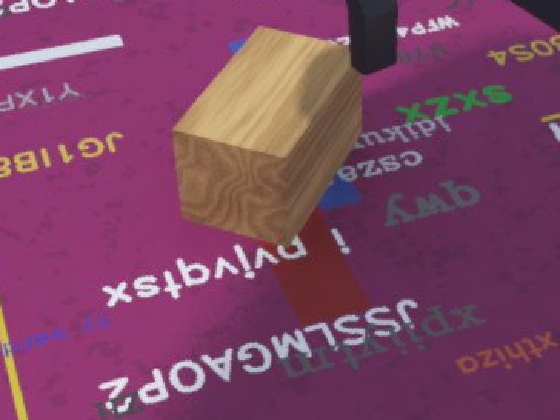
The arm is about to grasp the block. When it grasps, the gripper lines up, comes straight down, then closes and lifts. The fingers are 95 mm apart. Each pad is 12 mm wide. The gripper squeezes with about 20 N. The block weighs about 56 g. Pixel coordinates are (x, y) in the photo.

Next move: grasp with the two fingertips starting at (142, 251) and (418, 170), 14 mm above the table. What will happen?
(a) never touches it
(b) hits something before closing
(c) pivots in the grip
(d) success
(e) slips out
e
